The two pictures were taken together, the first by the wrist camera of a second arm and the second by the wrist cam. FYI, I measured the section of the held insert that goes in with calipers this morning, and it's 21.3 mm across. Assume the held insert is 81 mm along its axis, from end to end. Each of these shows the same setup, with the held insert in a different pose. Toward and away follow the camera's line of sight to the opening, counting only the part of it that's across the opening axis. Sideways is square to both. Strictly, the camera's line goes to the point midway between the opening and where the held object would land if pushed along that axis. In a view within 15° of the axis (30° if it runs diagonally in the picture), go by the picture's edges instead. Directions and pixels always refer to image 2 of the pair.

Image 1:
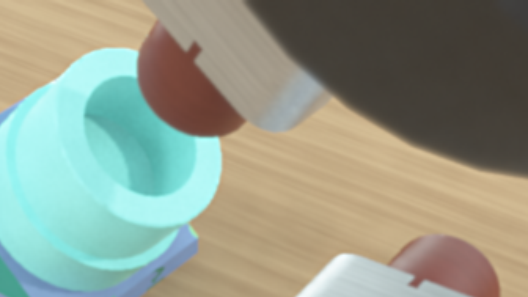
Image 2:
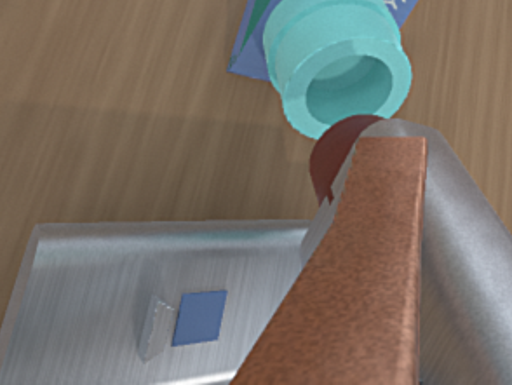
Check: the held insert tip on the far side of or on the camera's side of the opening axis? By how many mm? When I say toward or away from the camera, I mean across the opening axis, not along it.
Camera's side, 3.8 mm
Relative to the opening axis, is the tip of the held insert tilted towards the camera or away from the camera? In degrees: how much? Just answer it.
Away, 8°
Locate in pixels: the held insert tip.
[355, 152]

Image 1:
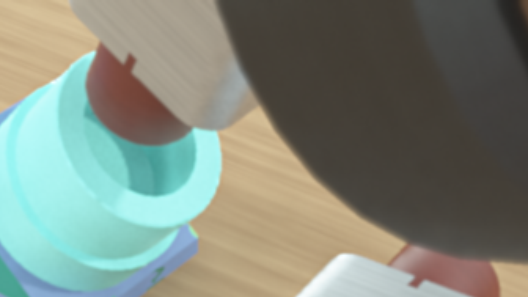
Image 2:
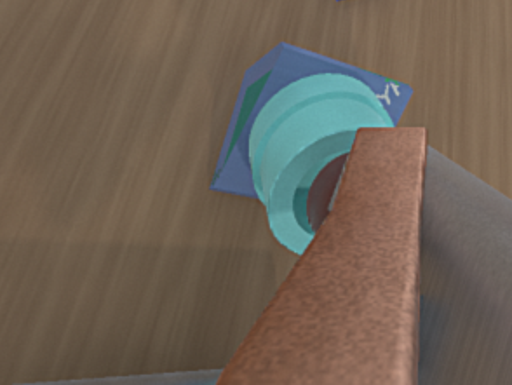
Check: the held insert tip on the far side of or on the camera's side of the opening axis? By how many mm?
Camera's side, 4.7 mm
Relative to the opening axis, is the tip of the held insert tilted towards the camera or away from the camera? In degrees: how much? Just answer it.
Away, 13°
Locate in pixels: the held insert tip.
[351, 196]

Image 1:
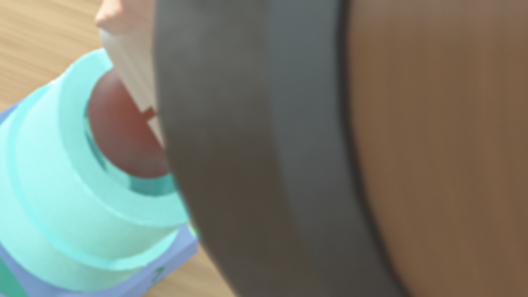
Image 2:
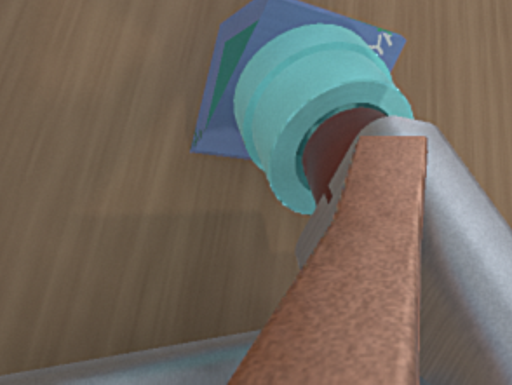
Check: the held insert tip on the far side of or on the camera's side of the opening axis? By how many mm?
Camera's side, 2.4 mm
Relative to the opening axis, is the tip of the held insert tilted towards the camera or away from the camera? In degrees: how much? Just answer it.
Towards, 2°
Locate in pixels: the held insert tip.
[348, 145]

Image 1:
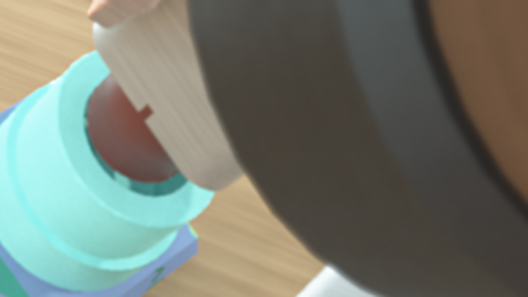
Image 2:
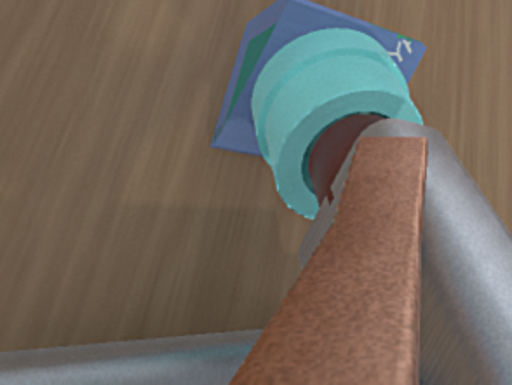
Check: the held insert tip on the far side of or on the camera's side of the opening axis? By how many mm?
Camera's side, 1.3 mm
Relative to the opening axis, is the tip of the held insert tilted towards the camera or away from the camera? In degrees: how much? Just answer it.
0°
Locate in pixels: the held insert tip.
[354, 152]

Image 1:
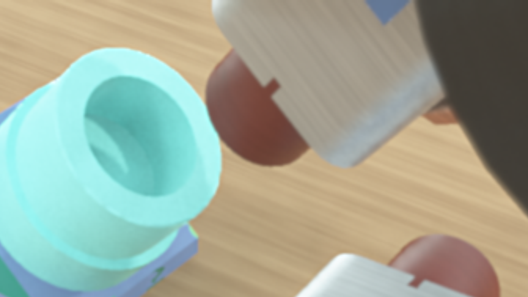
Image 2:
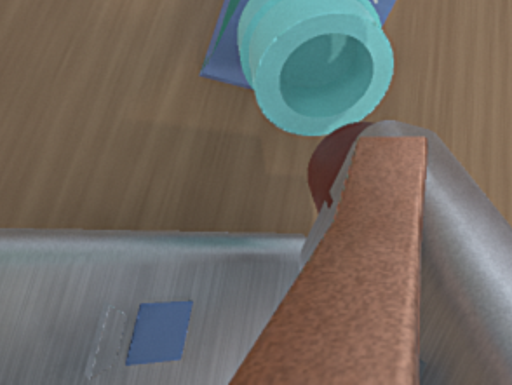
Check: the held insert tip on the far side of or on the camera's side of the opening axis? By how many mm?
Far side, 11.3 mm
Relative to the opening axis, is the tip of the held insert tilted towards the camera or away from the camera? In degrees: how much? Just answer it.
Away, 4°
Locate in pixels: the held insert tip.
[352, 161]

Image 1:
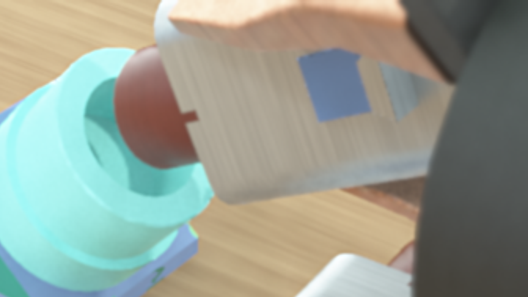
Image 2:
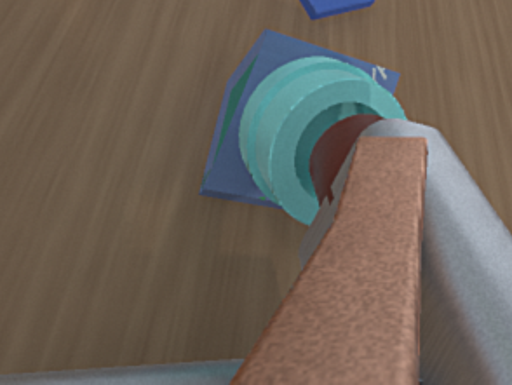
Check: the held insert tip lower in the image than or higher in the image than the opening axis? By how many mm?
Higher, 2.0 mm
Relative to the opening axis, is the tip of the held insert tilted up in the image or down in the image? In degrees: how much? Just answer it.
Up, 20°
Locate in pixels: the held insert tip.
[355, 152]
